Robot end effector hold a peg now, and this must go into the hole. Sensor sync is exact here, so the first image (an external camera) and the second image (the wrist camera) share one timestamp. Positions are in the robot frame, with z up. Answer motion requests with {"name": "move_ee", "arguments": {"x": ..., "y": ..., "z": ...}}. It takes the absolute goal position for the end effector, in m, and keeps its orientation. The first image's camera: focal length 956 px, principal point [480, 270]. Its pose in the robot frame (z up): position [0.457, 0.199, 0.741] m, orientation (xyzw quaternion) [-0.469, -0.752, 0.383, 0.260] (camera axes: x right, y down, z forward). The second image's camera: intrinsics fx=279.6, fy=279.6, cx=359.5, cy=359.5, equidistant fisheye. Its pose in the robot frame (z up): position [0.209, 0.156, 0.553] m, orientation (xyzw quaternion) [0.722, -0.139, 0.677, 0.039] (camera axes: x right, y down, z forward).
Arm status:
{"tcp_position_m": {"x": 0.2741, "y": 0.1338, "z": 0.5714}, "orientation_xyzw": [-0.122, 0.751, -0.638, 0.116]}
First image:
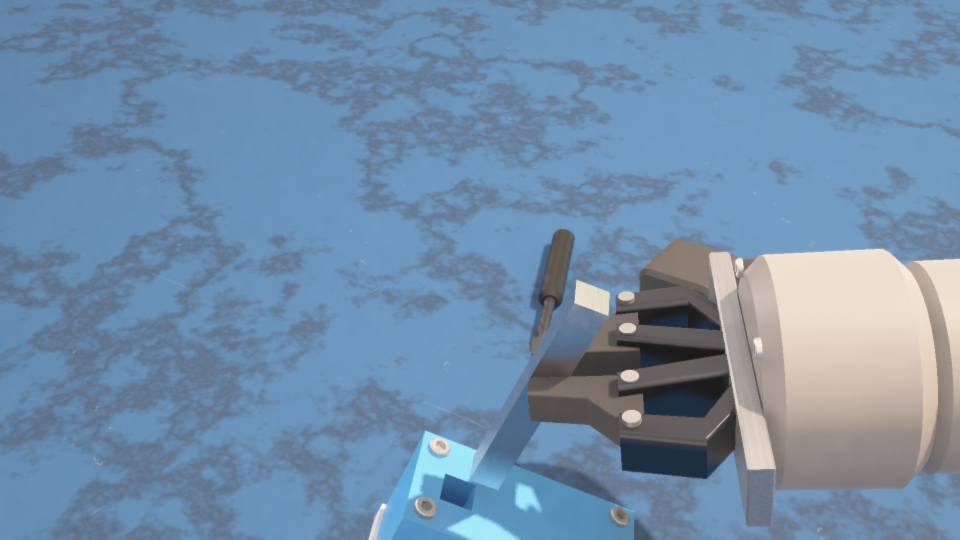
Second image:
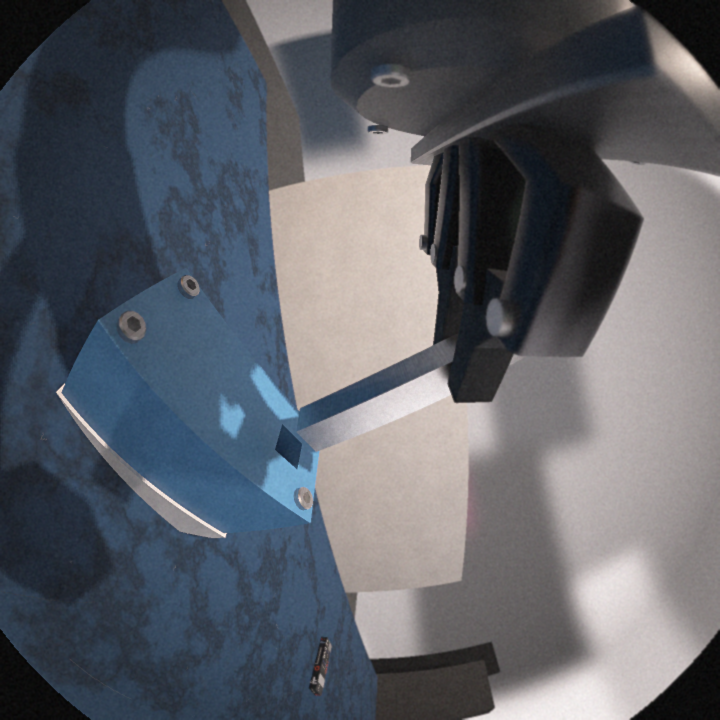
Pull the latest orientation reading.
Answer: [-0.122, 0.751, -0.638, 0.116]
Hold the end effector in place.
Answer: {"name": "move_ee", "arguments": {"x": 0.2741, "y": 0.1338, "z": 0.5714}}
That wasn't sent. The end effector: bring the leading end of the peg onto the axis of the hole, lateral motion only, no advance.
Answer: {"name": "move_ee", "arguments": {"x": 0.2765, "y": 0.1301, "z": 0.5730}}
